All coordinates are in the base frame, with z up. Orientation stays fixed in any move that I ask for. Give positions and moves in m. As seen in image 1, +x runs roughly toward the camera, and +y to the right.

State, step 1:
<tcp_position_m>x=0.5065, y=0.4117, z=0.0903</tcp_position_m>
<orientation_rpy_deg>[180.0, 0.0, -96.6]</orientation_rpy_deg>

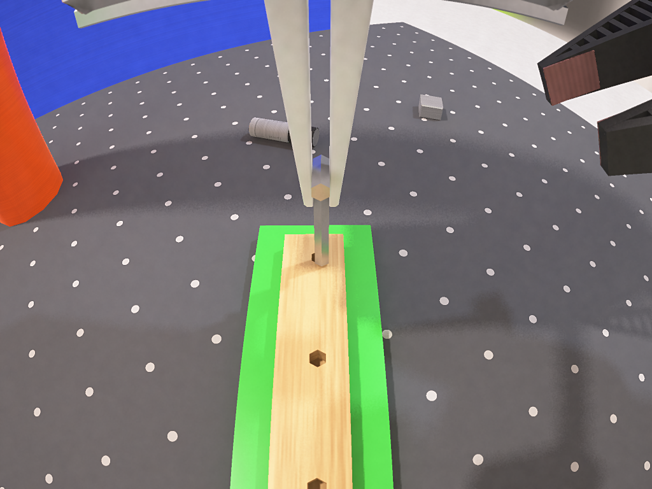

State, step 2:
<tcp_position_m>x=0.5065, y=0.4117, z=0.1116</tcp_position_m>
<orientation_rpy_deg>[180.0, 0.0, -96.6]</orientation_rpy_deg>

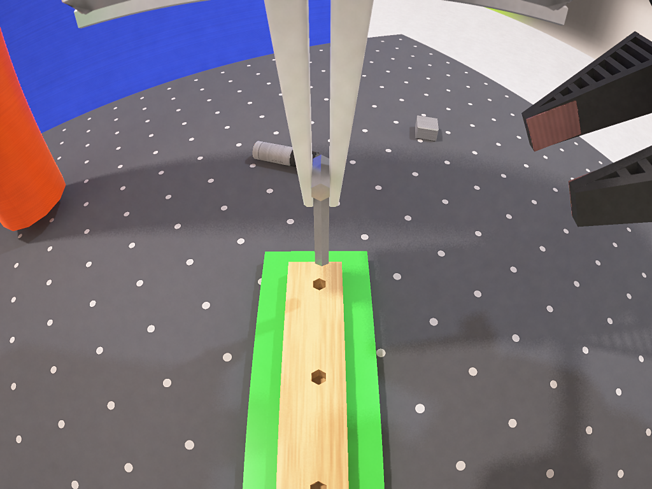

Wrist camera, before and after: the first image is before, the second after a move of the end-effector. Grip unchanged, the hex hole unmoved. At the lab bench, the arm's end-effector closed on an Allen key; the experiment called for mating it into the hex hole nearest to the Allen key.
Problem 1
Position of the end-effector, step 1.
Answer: x=0.5065, y=0.4117, z=0.0903
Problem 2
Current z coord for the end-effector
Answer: 0.1116
